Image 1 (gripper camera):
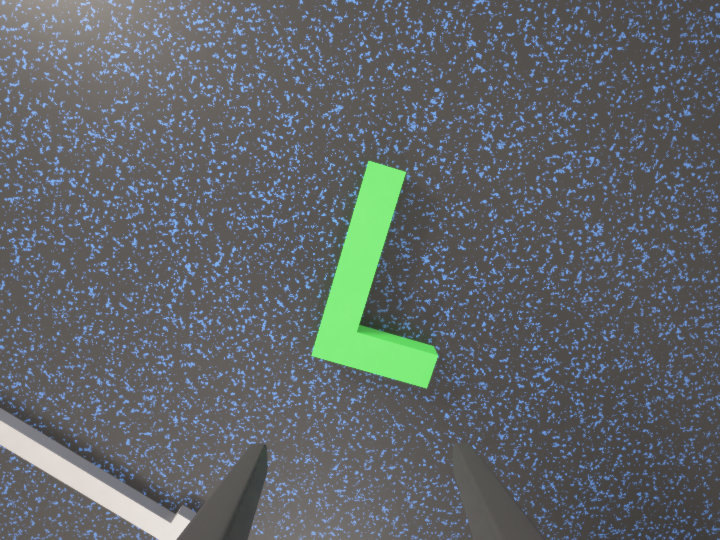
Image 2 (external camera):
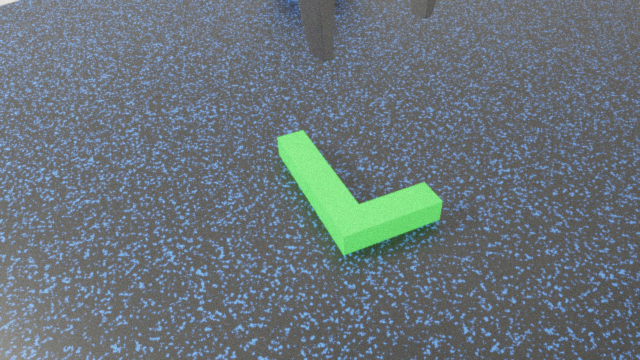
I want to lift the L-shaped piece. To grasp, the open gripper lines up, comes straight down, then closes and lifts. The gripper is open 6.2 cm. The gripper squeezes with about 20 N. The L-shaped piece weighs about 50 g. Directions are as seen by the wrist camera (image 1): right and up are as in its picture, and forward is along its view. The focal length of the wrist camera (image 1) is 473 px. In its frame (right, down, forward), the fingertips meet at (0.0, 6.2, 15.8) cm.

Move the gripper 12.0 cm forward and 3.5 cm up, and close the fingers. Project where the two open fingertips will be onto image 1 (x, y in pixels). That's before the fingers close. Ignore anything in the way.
(306, 316) and (412, 316)

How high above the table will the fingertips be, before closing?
0.7 cm

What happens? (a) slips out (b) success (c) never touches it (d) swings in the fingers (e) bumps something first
b
